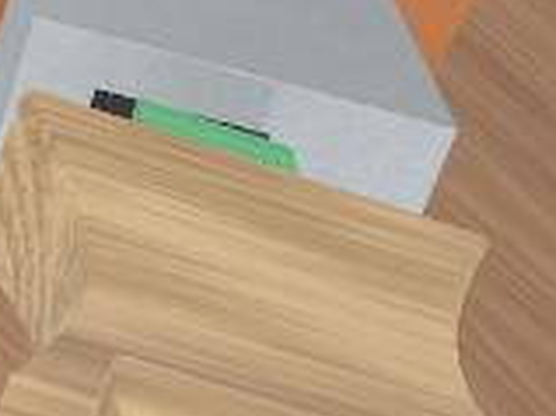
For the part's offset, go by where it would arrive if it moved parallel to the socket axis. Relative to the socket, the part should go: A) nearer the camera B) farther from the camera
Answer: B
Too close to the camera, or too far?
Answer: Too close.
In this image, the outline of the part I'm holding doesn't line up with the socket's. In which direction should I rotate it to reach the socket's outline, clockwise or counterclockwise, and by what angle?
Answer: Counterclockwise, 3°.
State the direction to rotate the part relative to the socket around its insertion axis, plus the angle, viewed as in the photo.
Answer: counterclockwise, 3°
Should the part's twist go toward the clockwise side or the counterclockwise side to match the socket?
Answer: counterclockwise
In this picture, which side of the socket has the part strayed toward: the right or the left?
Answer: It has strayed toward the right.
